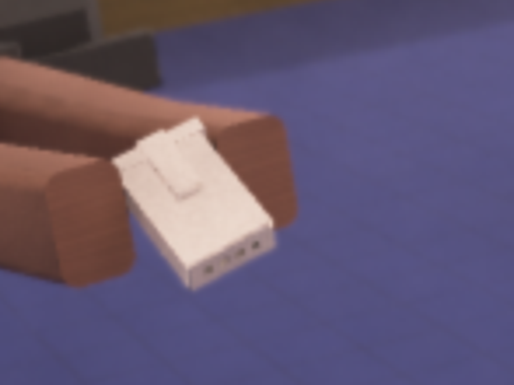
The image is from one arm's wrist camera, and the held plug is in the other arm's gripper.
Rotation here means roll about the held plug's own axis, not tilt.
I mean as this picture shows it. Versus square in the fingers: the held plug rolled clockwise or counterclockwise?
Counterclockwise
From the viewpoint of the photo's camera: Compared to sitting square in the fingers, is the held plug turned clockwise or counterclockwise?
Counterclockwise
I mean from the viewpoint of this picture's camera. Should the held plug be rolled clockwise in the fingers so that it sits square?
Yes
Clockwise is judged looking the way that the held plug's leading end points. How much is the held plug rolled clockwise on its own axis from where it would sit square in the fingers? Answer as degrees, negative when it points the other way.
+17
